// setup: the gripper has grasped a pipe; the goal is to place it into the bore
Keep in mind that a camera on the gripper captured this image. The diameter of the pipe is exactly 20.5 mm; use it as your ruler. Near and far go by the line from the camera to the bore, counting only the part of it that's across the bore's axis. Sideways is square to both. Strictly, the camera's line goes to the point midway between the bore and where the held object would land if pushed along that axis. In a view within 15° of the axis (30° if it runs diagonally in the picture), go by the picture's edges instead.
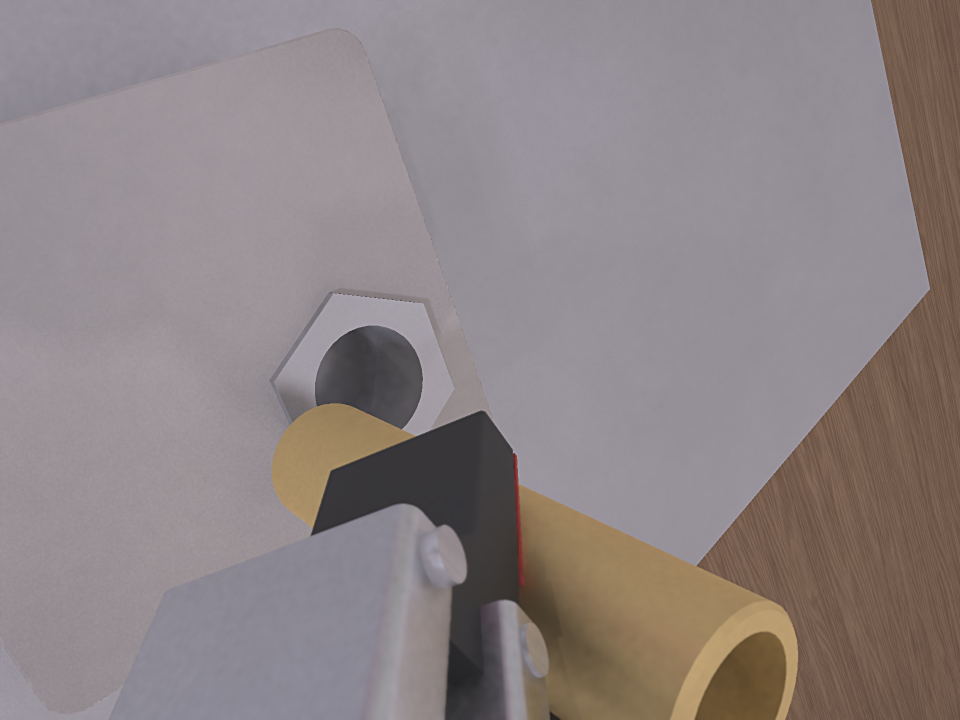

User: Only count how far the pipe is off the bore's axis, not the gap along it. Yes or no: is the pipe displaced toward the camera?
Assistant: Yes

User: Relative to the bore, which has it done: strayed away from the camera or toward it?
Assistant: toward

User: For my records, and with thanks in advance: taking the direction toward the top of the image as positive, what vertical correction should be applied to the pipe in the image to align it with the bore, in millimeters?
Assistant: +15.6 mm

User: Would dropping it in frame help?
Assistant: No

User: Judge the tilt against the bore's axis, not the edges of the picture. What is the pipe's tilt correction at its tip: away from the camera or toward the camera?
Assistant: The tip needs 4° away from the camera.

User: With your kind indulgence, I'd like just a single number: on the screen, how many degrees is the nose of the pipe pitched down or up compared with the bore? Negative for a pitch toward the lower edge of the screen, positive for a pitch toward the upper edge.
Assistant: +2°

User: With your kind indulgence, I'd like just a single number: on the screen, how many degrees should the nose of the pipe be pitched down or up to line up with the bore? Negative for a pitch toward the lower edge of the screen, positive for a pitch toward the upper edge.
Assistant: -2°
